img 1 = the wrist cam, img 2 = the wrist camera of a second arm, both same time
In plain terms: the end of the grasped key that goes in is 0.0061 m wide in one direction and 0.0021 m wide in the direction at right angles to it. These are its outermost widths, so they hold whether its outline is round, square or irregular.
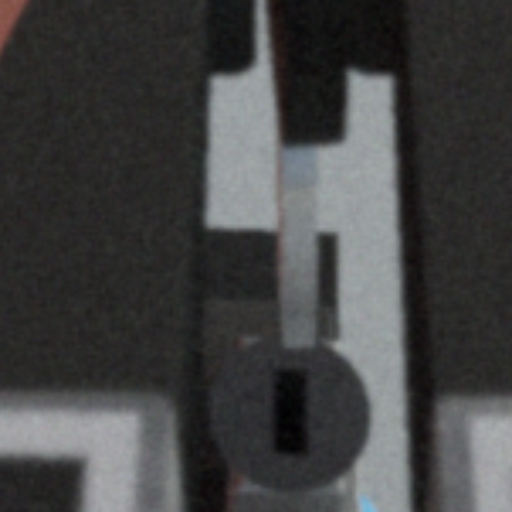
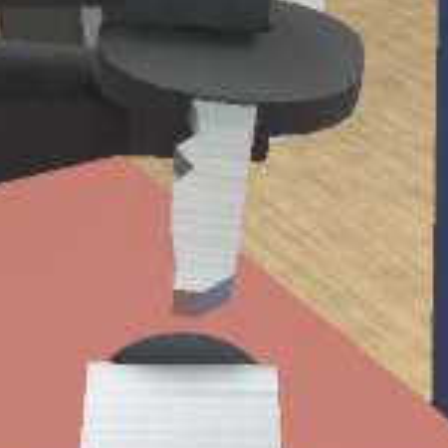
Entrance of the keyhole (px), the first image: [290, 411]
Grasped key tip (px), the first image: [298, 335]
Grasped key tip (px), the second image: [185, 303]
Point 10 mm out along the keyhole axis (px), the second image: [182, 320]
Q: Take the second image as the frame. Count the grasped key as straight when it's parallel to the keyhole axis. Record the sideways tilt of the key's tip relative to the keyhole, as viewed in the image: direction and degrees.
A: Left, 5°
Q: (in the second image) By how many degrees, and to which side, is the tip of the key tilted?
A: 5° to the left
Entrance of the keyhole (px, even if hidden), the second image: [181, 409]
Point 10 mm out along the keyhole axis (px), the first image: [298, 351]
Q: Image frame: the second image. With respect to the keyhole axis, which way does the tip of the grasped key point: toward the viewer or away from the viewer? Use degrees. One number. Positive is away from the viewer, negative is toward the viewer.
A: -4
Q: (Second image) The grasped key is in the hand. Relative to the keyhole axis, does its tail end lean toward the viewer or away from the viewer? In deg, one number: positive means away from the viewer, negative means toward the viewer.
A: 4
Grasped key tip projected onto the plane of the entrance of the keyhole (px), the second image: [184, 410]
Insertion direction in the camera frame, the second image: [-0.05, 0.68, -0.73]
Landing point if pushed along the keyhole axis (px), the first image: [288, 409]
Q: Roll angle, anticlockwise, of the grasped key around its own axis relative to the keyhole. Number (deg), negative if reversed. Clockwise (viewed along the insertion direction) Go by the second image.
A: 5
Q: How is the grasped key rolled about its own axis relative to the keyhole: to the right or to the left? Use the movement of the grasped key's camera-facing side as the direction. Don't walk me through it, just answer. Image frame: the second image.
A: Right
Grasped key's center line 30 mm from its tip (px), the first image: [295, 61]
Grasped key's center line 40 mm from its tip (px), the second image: [226, 74]
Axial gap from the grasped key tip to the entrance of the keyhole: 12.1 mm
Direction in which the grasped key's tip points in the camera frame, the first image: [0.04, 0.73, 0.68]
